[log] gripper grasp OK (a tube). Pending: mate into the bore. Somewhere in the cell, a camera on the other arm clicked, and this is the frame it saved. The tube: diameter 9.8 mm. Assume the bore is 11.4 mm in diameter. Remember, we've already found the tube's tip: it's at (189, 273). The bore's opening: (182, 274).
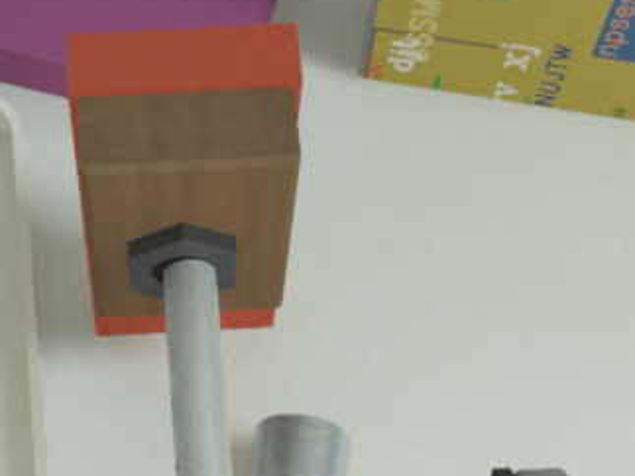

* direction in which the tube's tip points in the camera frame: [-0.05, -0.90, 0.43]
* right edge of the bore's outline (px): (213, 272)

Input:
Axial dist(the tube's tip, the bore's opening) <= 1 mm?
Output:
yes
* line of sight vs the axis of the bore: 59°
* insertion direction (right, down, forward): [-0.05, -0.90, 0.43]
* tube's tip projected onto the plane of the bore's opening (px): (189, 272)
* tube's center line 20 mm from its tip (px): (196, 368)

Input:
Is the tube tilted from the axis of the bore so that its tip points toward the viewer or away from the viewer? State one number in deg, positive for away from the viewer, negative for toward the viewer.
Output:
0
